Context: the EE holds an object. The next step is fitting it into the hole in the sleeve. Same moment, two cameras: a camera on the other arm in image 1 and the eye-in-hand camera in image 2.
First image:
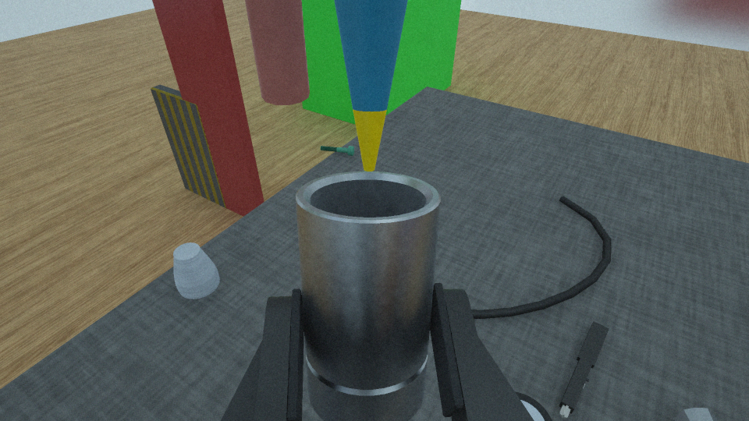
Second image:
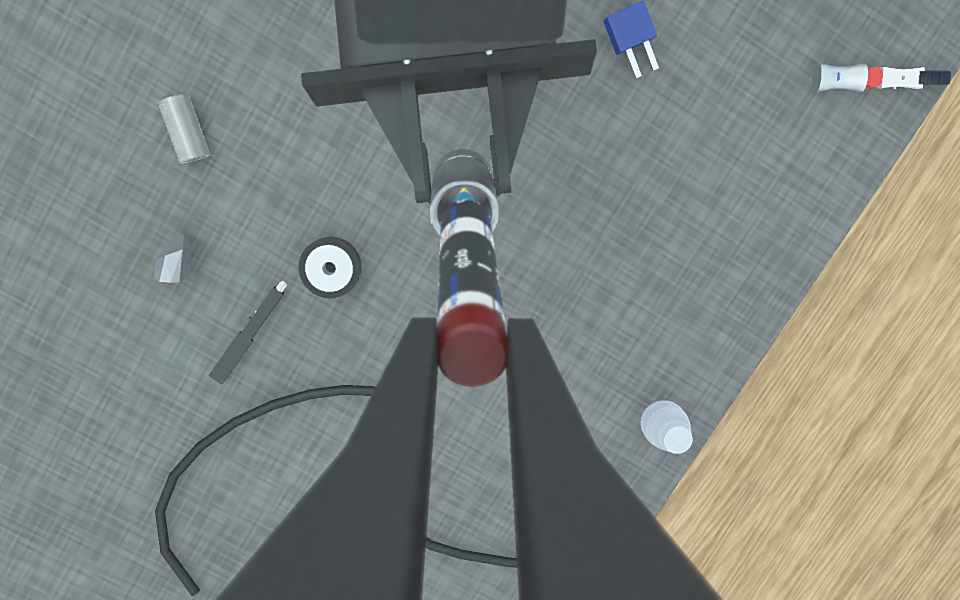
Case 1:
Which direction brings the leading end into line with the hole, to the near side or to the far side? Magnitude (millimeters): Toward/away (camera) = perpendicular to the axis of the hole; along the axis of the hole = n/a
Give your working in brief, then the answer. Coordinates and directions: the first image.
The first image: leading end at (369, 169), hole at (368, 191)
The second image: leading end at (463, 190), hole at (464, 214)
Let g be the gap along the axis, d the offset away from the first image's camera, and s the offset to the right in the first image
s ≈ 0.1 mm
In the first image it looks 3.4 mm out along the axis: 0.94 g + 0.34 d = 3.4
In the second image it looks -8.9 mm out along the axis: 0.33 g + 0.94 d - 0.02 s = -8.9
Solving: g = 8.1 mm, d = -12.3 mm
So: Far side, 12.3 mm
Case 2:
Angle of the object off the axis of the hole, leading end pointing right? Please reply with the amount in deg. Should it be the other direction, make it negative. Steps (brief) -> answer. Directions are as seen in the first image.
Leading end at (369, 169)
20 mm back along its center line: (370, 26)
If it were straight, that would be at (370, 26)
The difference has a component of 0.0 px left
At about 7.48 px/mm, that's 0.0 / 7.48 = 0.0 mm
Its back end leans asin(0.0 / 20) = 0° that way
So: 0
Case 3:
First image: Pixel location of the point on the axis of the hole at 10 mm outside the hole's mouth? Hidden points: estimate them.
(369, 139)
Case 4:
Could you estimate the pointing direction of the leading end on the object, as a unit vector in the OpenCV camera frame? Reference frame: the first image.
[-0.02, 0.92, 0.39]
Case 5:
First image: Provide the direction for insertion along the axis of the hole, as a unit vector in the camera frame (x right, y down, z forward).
[-0.02, 0.92, 0.39]
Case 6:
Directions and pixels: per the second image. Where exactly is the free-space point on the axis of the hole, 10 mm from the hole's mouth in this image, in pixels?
(465, 223)
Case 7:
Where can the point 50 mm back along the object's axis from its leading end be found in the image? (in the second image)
(466, 238)
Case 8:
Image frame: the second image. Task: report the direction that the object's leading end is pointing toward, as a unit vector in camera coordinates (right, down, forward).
[-0.04, -0.44, 0.90]
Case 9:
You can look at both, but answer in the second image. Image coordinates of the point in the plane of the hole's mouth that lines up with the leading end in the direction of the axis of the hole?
(463, 183)
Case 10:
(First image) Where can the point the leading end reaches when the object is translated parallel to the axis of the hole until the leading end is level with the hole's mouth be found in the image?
(368, 217)
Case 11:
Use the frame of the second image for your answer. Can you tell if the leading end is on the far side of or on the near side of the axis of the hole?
Near side
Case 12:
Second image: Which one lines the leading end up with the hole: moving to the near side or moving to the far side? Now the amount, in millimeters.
Far side, 12.2 mm
